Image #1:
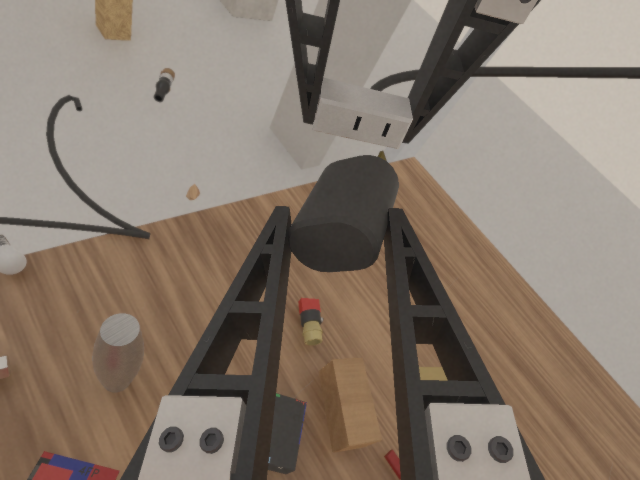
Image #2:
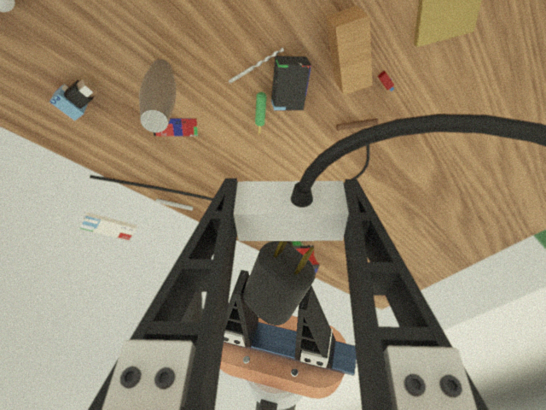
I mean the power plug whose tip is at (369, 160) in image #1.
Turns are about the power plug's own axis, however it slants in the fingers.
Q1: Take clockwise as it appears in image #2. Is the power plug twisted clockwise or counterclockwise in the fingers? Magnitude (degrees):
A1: clockwise, 23°
